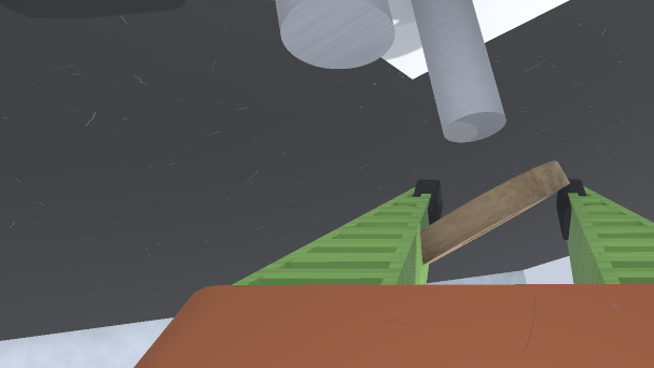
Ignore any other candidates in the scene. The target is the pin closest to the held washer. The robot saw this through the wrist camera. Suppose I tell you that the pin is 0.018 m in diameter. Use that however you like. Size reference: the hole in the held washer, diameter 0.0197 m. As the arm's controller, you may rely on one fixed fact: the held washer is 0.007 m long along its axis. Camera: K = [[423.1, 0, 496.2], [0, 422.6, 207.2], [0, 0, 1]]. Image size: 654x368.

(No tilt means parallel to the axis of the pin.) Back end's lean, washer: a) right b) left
a
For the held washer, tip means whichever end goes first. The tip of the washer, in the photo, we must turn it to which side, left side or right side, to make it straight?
right
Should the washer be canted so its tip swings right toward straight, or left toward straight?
Right
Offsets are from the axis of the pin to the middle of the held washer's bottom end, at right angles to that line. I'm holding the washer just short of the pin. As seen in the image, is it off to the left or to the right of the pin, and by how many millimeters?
To the left, 4 mm
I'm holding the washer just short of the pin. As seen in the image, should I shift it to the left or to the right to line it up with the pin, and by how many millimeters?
To the right, 4 mm
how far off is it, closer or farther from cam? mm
farther, 3 mm
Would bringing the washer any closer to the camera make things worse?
No
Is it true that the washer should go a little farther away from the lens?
No
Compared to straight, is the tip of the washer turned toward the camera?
Yes
